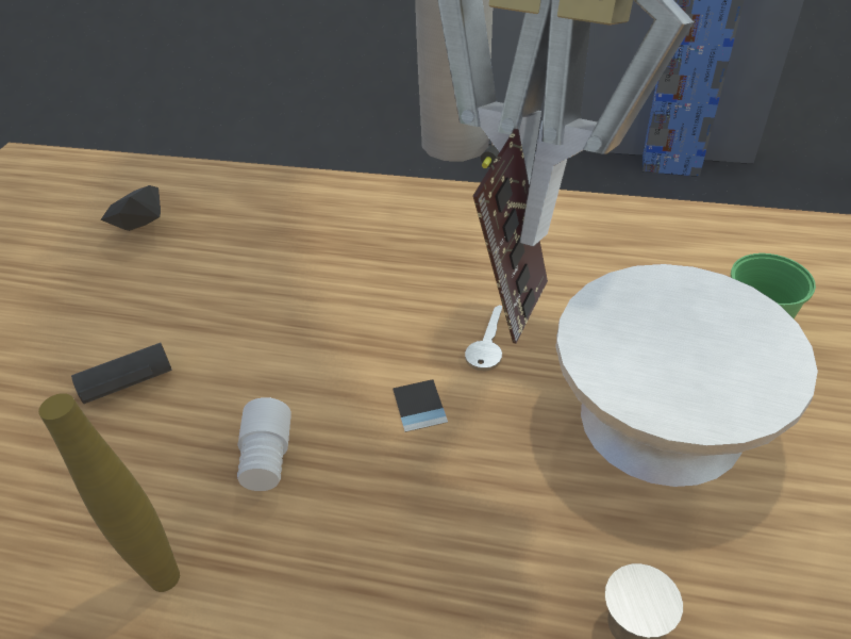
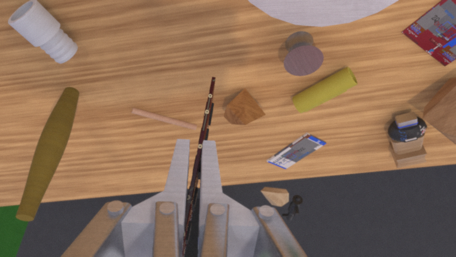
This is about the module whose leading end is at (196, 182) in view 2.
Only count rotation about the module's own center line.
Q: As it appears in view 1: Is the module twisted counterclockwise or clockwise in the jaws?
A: Counterclockwise

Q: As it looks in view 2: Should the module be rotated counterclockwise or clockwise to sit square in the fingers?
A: Counterclockwise
